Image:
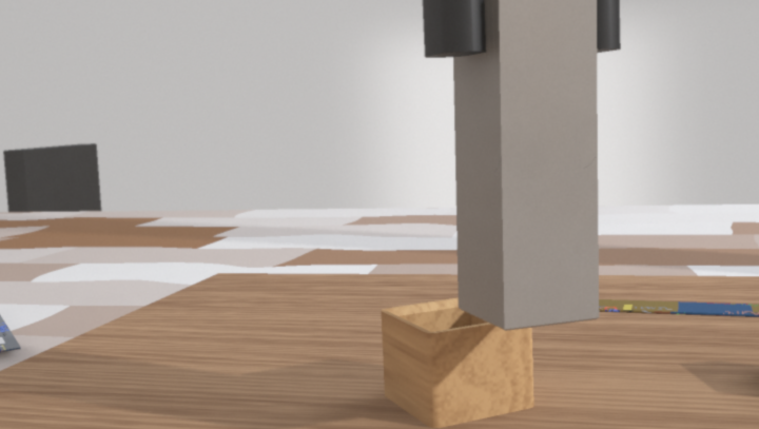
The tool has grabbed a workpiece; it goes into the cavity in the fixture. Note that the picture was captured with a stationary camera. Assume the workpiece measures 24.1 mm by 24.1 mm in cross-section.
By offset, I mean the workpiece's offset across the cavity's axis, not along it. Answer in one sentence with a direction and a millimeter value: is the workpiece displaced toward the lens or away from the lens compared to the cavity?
It is displaced 30.0 mm toward the lens.
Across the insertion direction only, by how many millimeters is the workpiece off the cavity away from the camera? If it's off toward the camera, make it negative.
-30.0 mm
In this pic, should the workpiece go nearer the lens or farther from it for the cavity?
Farther
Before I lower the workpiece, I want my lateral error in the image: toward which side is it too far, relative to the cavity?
The right.
